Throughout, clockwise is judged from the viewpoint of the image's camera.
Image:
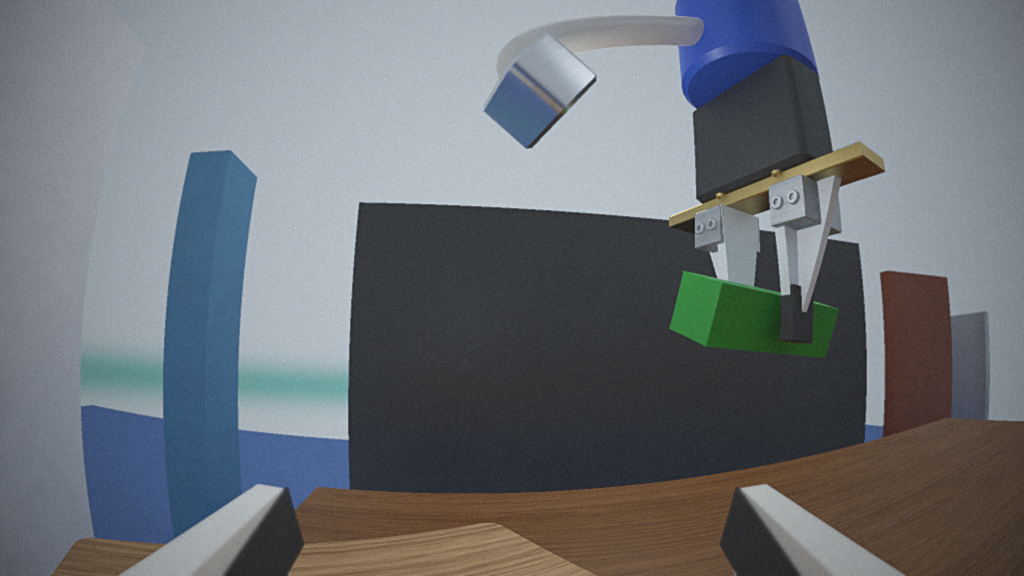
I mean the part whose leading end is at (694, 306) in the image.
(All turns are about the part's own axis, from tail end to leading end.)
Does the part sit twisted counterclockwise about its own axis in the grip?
No
